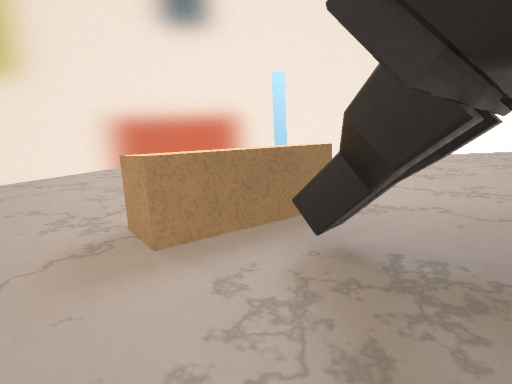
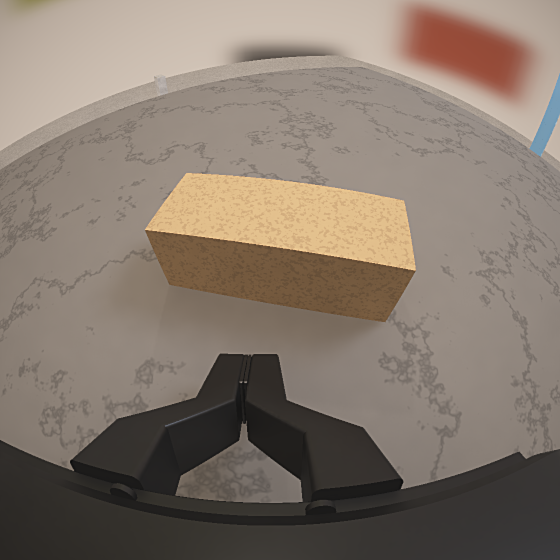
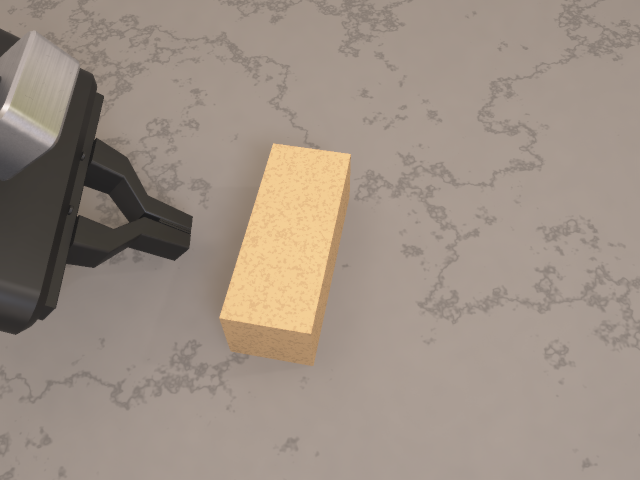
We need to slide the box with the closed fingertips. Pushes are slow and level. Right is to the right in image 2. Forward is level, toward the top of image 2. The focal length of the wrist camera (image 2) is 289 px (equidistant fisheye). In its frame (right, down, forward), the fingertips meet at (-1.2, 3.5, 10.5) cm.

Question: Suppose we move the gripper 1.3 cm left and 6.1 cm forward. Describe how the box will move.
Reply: It slides, and turns clockwise by about 20° (seen from above).

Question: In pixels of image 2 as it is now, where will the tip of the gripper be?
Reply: (231, 253)

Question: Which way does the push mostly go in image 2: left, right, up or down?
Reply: up

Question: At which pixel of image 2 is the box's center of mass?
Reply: (281, 242)

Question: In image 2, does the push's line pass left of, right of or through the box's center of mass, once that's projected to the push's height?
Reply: Left of it

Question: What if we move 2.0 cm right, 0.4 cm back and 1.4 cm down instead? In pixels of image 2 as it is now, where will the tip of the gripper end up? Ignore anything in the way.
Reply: (299, 394)

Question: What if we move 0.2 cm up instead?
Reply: (248, 372)

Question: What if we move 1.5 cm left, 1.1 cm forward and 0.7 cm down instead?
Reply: (217, 354)

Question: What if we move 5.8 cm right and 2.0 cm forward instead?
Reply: (389, 326)
